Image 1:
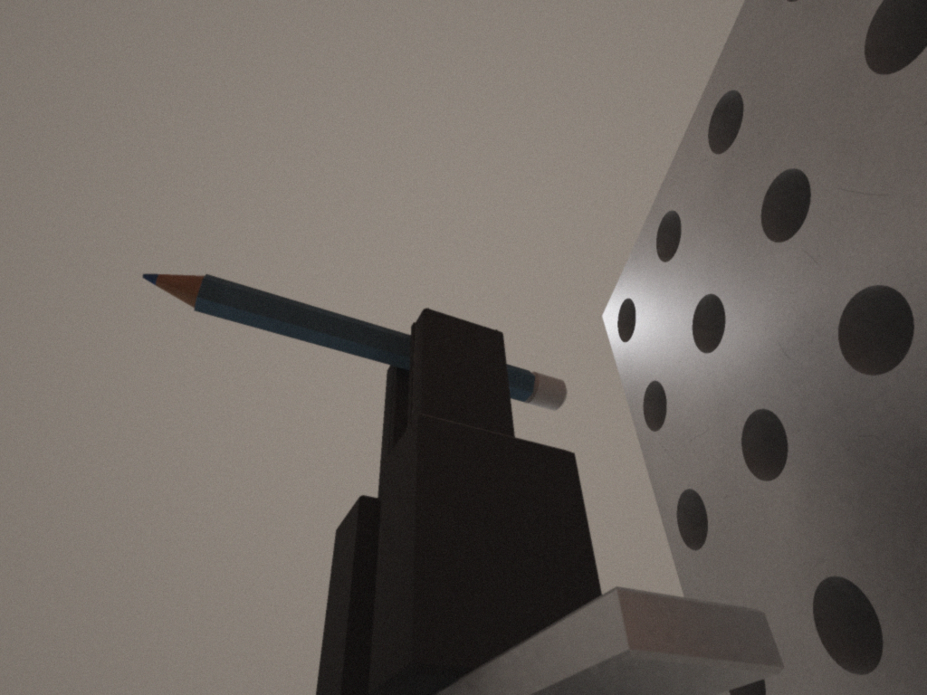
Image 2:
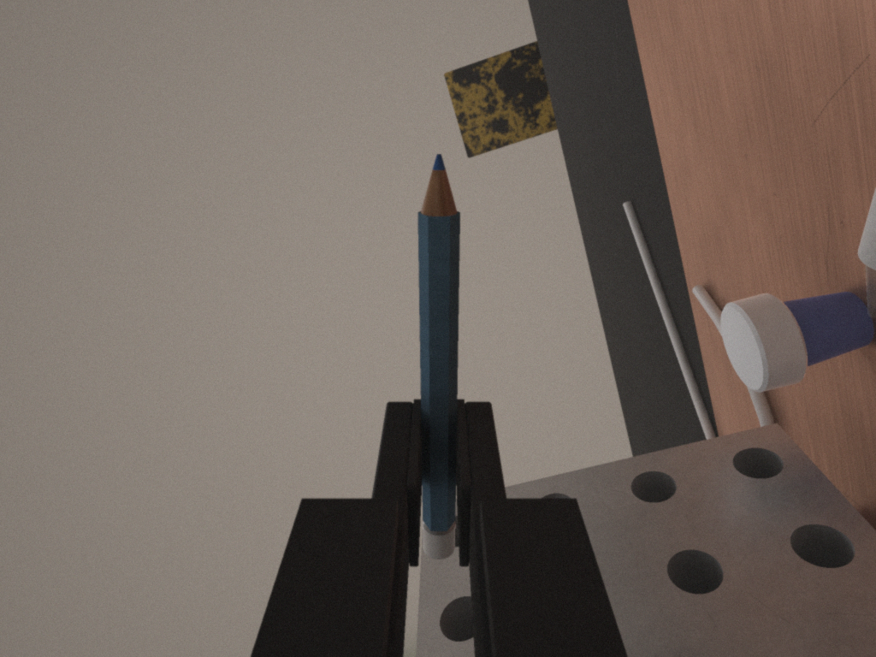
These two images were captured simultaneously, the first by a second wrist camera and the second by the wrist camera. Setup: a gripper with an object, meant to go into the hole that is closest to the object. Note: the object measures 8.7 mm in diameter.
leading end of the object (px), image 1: (560, 395)
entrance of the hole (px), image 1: (654, 405)
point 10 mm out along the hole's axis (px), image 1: (620, 404)
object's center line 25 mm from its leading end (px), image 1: (477, 372)
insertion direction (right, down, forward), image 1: [0.99, 0.06, 0.14]
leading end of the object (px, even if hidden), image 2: (439, 549)
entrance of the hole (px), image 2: (462, 618)
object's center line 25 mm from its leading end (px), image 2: (439, 476)
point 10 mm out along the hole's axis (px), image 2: (452, 595)
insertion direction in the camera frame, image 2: [0.30, 0.86, 0.40]
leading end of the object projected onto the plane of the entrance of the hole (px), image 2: (467, 614)
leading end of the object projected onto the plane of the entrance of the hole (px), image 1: (655, 400)
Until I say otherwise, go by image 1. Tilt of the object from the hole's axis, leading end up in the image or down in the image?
down
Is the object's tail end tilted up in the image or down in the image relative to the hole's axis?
up
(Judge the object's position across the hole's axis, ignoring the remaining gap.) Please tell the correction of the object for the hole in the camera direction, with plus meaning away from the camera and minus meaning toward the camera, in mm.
+0.8 mm
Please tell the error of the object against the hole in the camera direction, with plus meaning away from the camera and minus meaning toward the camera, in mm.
-0.8 mm
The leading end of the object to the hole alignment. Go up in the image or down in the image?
down
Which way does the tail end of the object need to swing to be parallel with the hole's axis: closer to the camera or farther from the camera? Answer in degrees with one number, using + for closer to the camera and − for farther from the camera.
-14
